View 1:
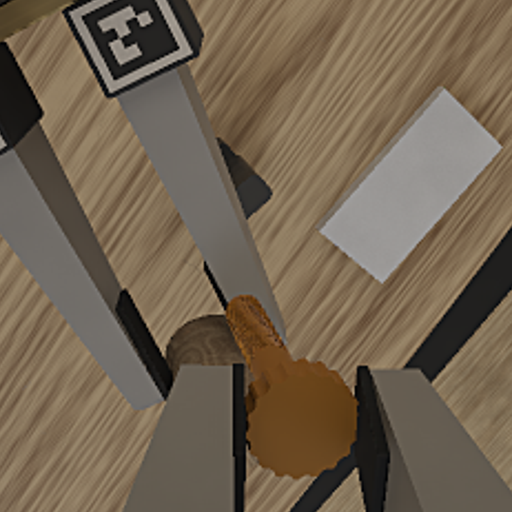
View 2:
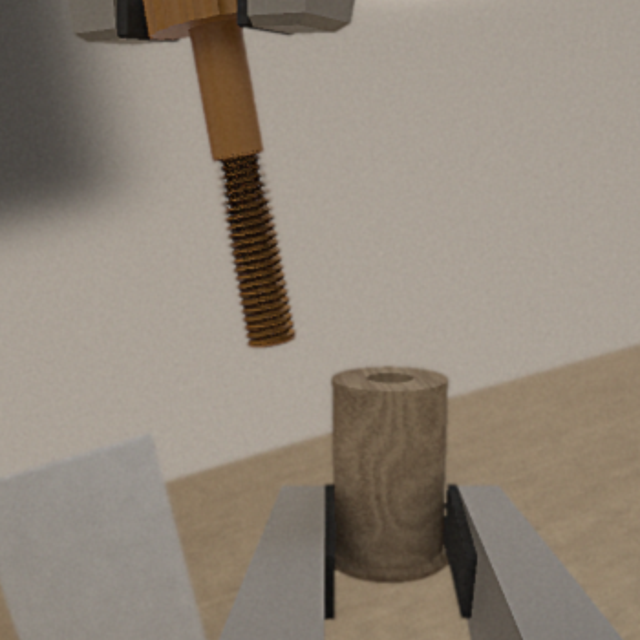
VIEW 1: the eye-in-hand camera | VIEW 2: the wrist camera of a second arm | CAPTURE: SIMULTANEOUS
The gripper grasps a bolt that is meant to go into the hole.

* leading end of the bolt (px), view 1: (243, 311)
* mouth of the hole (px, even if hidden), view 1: (222, 437)
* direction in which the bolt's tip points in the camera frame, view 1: [-0.16, -0.38, 0.91]
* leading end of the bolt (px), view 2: (272, 341)
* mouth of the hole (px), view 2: (390, 377)
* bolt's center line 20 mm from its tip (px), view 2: (240, 169)
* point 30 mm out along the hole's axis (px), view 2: (389, 171)
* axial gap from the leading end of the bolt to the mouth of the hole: 10.2 mm
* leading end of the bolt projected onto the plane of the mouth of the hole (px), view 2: (274, 426)
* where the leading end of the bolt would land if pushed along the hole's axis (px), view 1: (238, 283)

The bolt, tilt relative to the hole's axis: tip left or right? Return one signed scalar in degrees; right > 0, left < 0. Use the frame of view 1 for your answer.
-7

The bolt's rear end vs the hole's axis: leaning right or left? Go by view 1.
right

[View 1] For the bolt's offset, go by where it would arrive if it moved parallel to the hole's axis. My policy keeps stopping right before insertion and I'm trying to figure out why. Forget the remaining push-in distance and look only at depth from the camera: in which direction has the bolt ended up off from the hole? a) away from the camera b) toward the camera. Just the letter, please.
b

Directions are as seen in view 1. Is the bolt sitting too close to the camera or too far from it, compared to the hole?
Too close

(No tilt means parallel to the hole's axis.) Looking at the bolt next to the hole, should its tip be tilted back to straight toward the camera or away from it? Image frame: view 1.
Its tip should be tilted back toward the camera.

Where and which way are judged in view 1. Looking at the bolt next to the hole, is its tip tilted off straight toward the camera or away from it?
Its tip is tilted off away from the camera.
